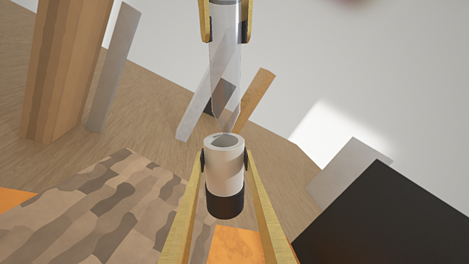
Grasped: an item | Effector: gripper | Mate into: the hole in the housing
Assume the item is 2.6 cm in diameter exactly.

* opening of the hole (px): [223, 140]
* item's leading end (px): [226, 134]
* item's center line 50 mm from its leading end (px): [225, 81]
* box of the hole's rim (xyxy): [209, 134, 238, 147]
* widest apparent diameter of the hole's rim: 29 px
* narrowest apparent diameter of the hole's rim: 13 px
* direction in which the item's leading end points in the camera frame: [0.00, 0.92, 0.40]
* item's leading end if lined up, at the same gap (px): [223, 139]
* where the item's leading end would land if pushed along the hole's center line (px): [226, 135]
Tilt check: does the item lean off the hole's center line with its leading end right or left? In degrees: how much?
0°
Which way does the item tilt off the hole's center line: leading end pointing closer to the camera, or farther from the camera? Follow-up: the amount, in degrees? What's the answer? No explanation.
0°
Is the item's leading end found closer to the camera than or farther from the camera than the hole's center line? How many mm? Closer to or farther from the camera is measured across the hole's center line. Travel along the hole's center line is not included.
farther, 12 mm
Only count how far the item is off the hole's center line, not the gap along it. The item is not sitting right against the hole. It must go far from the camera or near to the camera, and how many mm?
Near to the camera, by 12 mm.
